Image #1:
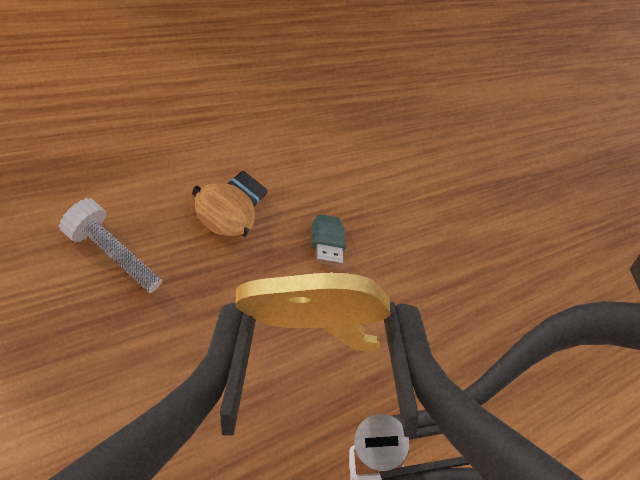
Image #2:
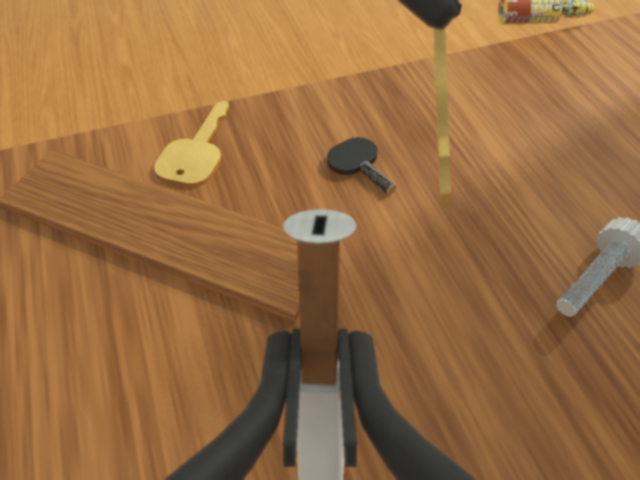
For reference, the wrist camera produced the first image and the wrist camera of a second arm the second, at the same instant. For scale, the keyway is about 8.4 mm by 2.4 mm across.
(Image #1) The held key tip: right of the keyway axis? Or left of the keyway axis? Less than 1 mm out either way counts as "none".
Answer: Left
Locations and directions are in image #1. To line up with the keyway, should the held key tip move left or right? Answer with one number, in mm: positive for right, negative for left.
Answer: 1.7
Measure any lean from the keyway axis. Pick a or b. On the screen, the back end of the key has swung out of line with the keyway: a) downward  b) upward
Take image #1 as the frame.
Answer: a
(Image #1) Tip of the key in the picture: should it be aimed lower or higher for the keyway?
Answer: lower
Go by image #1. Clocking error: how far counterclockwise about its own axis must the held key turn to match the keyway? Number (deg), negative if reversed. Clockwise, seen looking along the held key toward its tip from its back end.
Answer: 4.6
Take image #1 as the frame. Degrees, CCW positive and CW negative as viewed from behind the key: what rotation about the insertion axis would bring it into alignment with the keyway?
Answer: 4.6°
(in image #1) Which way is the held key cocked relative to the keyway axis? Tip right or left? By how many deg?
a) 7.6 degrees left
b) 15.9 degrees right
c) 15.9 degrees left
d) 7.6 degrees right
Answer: b
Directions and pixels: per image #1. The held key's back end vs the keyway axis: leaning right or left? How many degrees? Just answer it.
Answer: 15.9 degrees left
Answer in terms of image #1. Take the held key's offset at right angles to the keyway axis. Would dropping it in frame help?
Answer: Yes
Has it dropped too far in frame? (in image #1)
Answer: No
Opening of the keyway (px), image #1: (381, 441)
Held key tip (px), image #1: (371, 347)
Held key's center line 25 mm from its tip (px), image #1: (345, 327)
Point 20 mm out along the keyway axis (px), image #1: (385, 426)
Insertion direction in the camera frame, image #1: [0.05, 0.47, 0.88]
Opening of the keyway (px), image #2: (319, 225)
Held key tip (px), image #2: (445, 207)
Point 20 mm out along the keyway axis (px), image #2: (318, 122)
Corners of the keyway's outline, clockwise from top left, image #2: (315, 215), (327, 215), (324, 235), (311, 235)
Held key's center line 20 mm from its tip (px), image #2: (441, 95)
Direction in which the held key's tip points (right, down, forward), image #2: [0.08, 0.98, 0.20]
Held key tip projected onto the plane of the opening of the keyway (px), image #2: (443, 228)
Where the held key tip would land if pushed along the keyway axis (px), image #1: (371, 352)
